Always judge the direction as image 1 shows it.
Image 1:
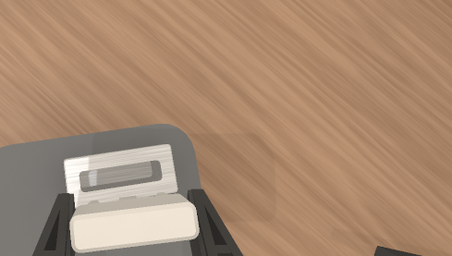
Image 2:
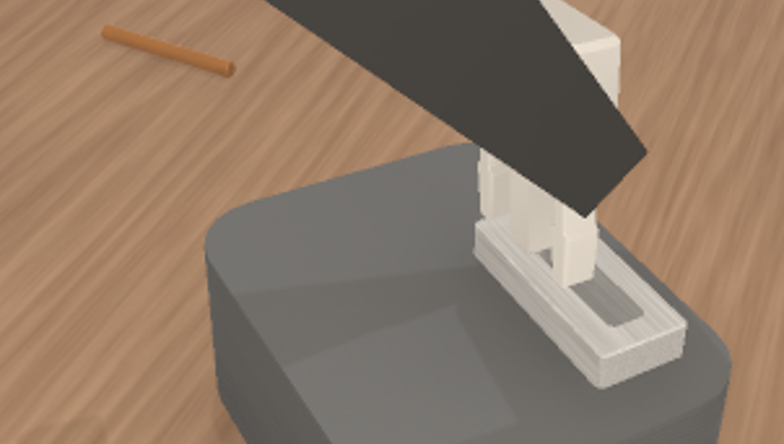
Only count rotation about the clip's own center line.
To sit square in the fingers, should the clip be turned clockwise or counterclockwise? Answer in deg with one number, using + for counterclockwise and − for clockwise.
-5
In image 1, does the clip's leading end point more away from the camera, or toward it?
Away
